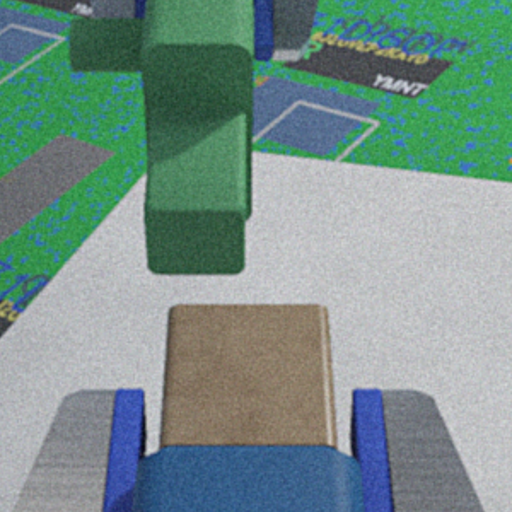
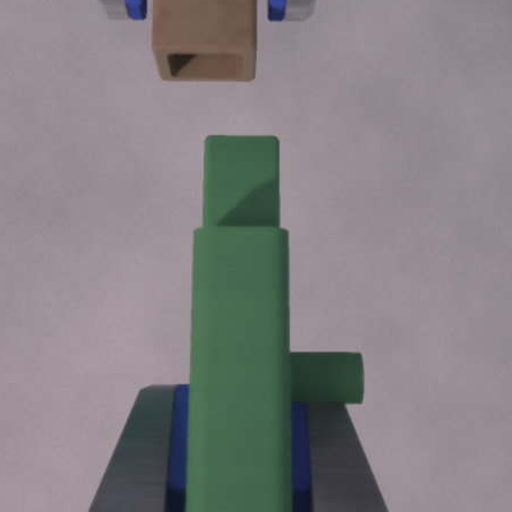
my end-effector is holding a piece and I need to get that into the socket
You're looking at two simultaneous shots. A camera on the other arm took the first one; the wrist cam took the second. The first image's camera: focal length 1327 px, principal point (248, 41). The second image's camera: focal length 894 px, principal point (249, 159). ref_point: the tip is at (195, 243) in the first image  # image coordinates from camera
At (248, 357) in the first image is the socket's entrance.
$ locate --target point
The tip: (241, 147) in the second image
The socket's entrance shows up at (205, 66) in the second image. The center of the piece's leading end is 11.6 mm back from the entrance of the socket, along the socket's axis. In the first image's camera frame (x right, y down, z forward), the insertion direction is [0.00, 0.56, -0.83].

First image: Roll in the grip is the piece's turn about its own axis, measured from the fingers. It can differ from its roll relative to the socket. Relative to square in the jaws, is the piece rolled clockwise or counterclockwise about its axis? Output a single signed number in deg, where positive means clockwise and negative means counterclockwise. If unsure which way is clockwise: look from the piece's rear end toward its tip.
0
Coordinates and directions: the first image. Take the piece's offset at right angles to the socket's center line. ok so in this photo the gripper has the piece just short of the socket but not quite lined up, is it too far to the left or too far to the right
too far to the left
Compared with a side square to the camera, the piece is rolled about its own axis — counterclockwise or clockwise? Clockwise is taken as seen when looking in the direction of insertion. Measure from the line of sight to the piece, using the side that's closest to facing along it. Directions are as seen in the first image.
Clockwise
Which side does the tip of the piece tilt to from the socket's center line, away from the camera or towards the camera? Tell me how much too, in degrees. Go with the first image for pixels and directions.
Away, 6 degrees
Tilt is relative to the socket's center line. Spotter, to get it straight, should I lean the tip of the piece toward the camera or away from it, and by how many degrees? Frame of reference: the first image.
Toward the camera, 6°
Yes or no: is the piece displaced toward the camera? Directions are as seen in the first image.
Yes
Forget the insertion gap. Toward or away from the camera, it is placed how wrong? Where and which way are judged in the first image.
Too much toward the camera
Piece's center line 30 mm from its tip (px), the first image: (203, 35)
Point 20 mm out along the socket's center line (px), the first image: (248, 202)
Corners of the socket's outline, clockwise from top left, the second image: (165, 53), (242, 53), (242, 78), (171, 77)
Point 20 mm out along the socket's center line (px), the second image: (203, 215)
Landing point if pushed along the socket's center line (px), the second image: (242, 60)
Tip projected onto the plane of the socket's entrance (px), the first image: (190, 338)
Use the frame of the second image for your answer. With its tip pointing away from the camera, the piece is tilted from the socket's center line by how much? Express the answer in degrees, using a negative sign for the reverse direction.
6
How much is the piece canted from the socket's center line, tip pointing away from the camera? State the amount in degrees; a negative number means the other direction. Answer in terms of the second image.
6
